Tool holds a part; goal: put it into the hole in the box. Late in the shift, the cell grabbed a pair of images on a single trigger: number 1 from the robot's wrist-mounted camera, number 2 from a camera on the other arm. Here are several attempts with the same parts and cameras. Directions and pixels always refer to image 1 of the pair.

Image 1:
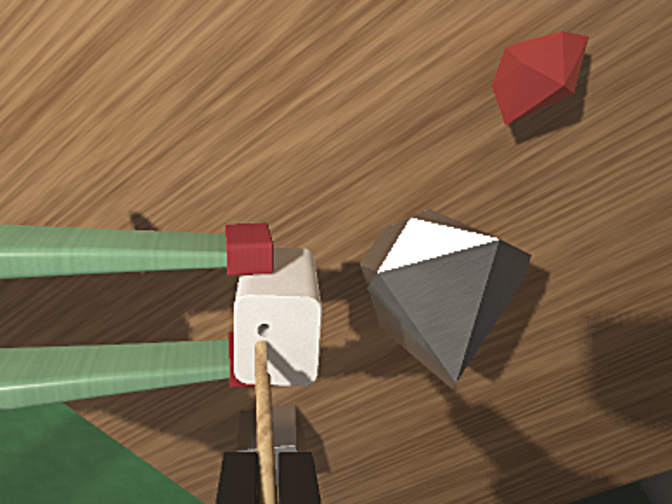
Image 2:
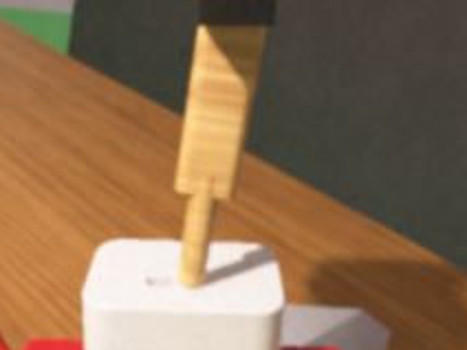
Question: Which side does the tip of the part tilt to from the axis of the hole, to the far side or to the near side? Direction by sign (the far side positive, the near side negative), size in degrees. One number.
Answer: -7.0

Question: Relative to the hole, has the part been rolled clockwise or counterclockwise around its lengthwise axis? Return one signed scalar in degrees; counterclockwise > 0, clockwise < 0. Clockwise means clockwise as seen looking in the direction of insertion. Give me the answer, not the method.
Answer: 1.7

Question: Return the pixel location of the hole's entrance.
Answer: (264, 330)

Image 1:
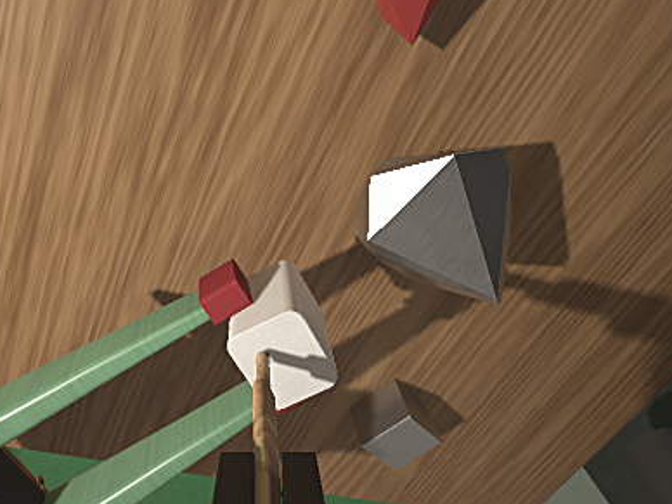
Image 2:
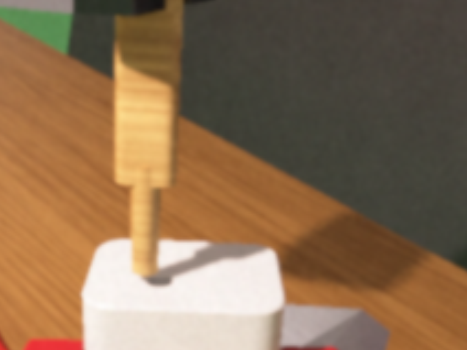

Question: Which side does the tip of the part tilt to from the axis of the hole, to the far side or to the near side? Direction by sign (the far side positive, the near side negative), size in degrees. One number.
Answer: -0.8

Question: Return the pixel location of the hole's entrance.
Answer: (266, 358)
